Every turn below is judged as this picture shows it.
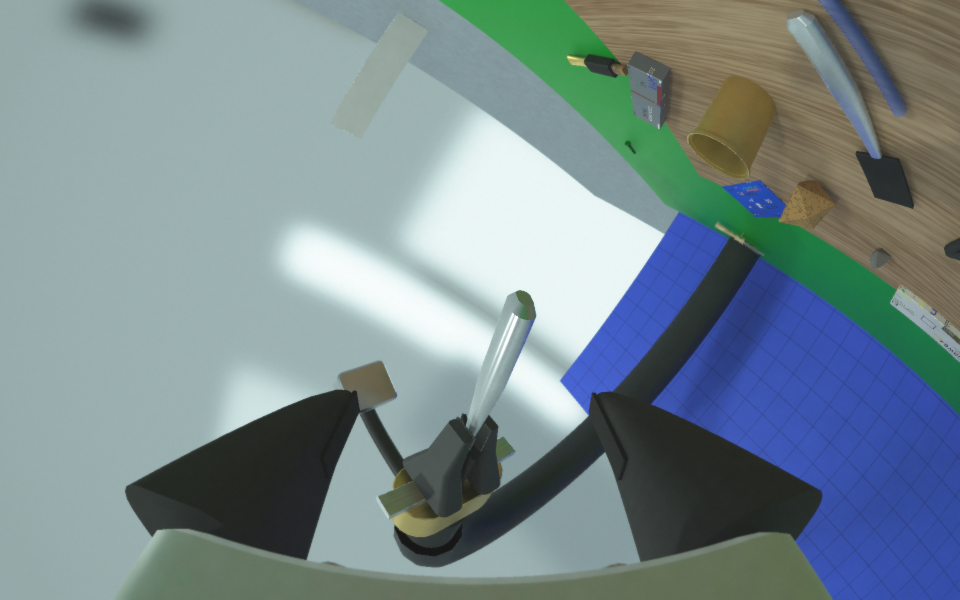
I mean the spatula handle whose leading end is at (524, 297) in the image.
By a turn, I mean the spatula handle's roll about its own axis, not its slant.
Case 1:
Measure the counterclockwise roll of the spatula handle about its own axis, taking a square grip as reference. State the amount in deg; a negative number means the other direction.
-27

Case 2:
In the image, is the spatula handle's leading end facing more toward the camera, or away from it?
Toward
